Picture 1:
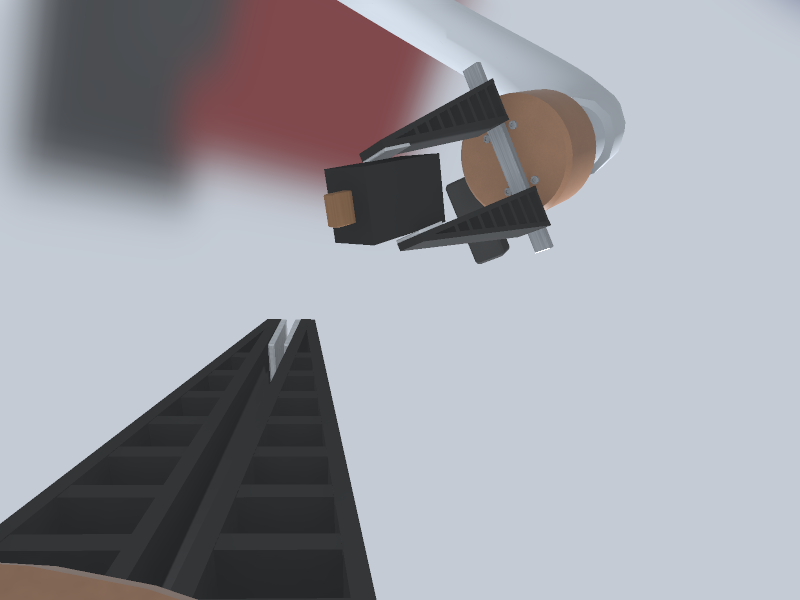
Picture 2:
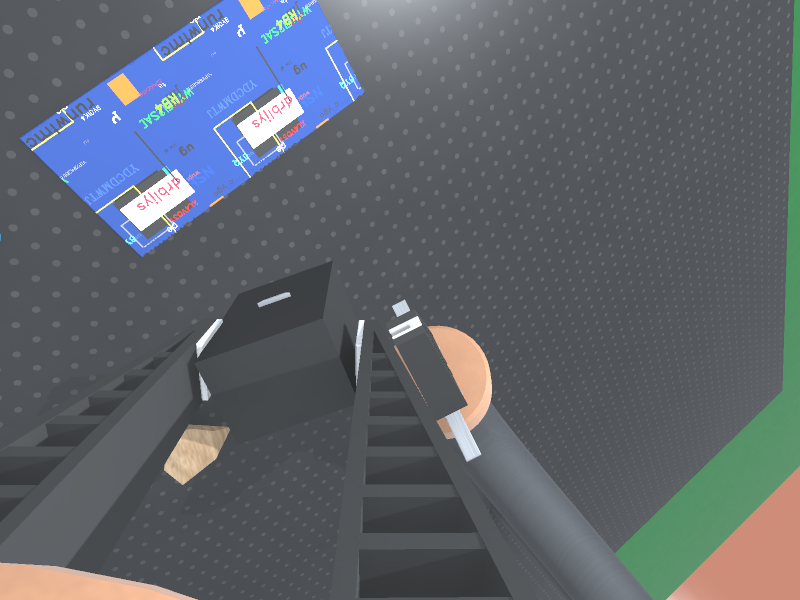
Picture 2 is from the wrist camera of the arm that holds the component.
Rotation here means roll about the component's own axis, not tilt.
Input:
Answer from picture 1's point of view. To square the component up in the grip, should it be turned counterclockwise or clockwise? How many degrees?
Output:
20° counterclockwise
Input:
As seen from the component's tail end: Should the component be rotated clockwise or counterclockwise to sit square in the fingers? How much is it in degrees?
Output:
20° clockwise
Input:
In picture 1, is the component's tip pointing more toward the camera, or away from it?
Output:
Toward
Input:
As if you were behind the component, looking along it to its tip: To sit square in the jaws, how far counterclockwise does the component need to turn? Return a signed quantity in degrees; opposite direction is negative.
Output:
-20
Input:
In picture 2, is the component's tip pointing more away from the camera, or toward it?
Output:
Away
